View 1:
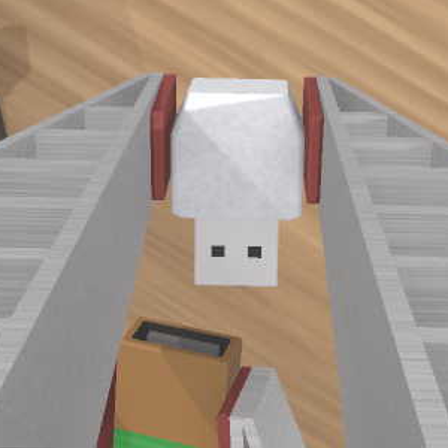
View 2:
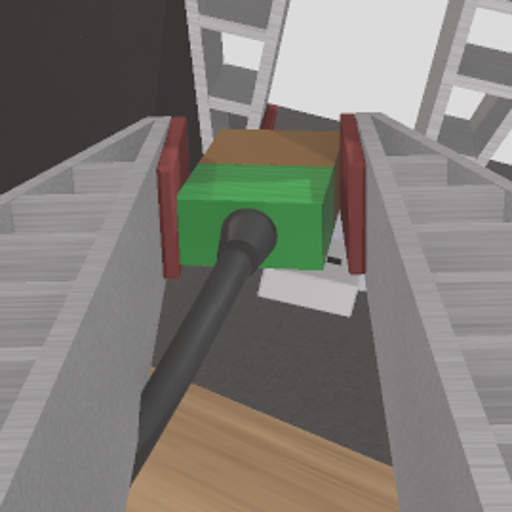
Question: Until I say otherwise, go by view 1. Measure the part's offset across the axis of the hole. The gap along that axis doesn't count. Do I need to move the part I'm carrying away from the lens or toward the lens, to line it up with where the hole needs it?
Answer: I need to move it toward the lens.

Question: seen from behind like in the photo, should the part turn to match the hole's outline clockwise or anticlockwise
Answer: clockwise

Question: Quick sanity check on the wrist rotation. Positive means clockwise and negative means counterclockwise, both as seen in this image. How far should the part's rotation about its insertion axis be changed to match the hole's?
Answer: 14°

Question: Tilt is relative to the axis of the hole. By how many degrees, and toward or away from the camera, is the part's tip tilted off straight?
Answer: 2 degrees, away from the camera.

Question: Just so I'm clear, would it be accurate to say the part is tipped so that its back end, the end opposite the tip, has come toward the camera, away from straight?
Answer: Yes

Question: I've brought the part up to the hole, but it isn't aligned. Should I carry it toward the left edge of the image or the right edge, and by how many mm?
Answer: The left edge, 7 mm

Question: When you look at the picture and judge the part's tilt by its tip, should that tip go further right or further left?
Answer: The tip should go further left.
